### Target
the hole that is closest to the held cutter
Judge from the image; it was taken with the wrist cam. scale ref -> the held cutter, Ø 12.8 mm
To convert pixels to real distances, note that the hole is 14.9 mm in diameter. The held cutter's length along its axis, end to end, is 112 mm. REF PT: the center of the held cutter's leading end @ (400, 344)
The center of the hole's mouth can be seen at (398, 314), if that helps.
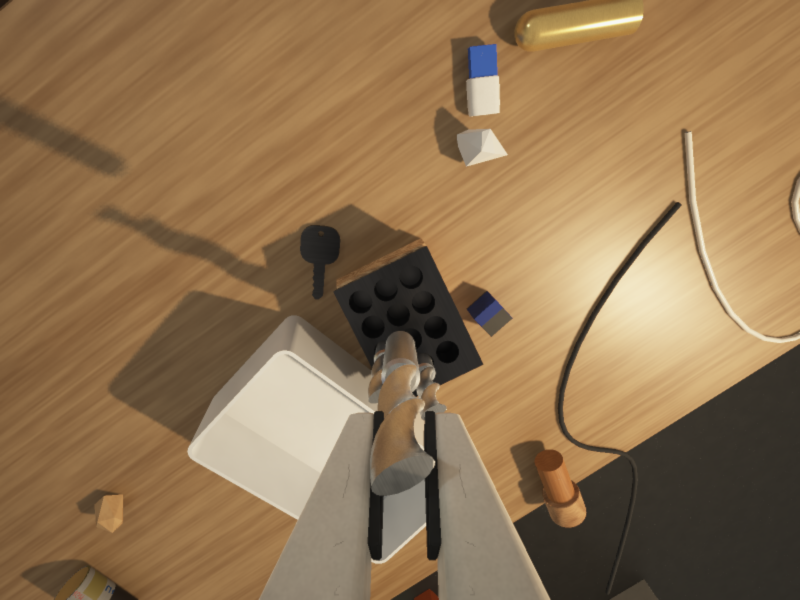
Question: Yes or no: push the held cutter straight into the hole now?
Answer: Yes. It's lined up and straight, so push it straight in.
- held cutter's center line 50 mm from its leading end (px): (400, 377)
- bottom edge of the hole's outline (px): (398, 326)
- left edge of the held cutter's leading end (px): (388, 344)
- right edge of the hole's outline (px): (409, 314)
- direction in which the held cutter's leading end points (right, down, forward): [-0.01, -0.10, 0.99]
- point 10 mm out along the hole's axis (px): (398, 317)
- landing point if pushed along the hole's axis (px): (398, 314)
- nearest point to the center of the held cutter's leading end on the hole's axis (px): (399, 344)
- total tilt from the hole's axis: 0°
